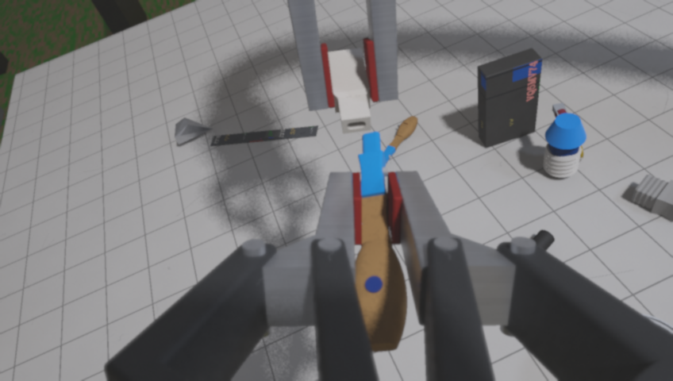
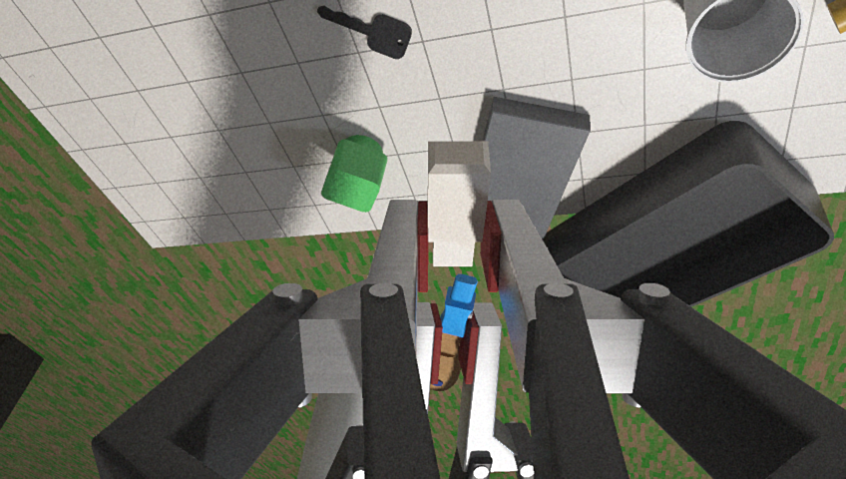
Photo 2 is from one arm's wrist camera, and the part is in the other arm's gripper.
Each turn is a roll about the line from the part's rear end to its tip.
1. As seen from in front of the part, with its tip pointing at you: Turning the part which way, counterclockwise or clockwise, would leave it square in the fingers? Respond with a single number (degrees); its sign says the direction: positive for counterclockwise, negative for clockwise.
15
